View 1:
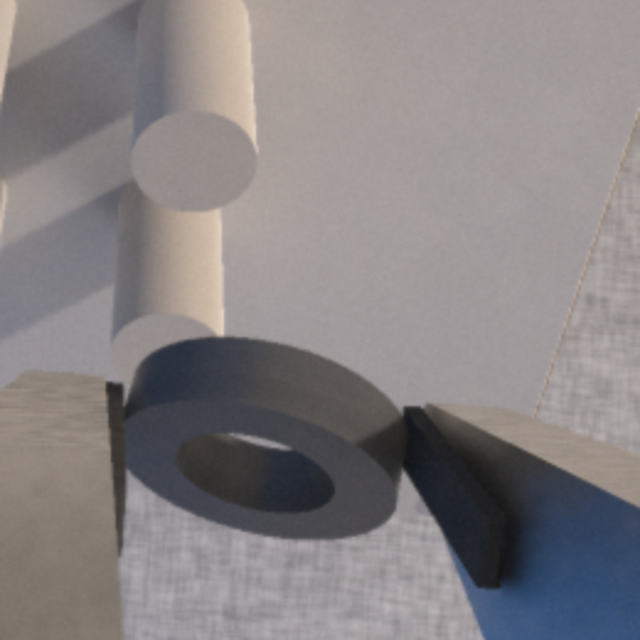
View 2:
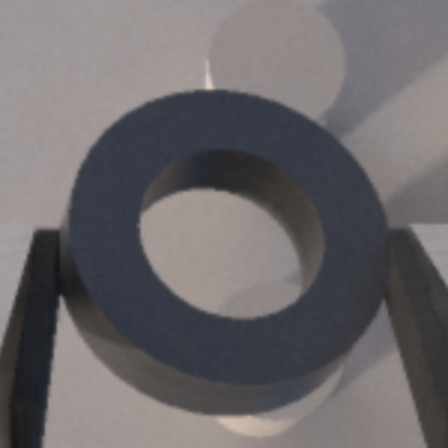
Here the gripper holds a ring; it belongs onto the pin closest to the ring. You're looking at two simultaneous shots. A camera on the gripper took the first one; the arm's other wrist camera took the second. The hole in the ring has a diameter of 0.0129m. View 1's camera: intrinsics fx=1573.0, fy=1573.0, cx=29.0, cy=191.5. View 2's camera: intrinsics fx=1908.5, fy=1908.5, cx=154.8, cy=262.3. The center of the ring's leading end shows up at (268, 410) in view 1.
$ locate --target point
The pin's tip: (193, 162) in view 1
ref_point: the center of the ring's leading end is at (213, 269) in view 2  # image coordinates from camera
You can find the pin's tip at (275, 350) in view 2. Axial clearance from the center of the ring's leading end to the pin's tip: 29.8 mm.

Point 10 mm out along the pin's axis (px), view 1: (194, 227)
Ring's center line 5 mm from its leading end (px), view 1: (255, 464)
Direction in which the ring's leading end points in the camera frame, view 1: [0.28, -0.79, 0.55]
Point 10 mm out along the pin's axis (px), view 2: (282, 338)
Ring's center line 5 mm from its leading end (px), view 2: (229, 237)
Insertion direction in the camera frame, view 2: [0.00, 0.15, 0.99]
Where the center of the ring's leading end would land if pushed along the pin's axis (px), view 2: (202, 318)
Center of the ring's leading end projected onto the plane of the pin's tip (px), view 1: (255, 190)
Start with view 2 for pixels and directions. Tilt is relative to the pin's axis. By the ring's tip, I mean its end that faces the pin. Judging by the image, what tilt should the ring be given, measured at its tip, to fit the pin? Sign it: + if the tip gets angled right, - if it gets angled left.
11.2°
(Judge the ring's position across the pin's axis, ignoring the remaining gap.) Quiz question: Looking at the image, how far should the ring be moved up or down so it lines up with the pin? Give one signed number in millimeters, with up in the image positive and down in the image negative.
-2.8 mm
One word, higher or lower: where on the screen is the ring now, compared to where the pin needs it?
higher
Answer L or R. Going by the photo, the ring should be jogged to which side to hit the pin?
R
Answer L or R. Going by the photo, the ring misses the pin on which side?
L
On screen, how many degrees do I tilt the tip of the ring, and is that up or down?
17.8°, up
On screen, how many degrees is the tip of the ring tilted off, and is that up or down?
17.8°, down
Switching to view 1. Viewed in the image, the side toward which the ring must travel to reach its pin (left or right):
Left
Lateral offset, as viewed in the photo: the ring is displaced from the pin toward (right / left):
Right
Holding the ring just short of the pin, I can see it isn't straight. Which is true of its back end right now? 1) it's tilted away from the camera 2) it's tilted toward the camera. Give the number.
1
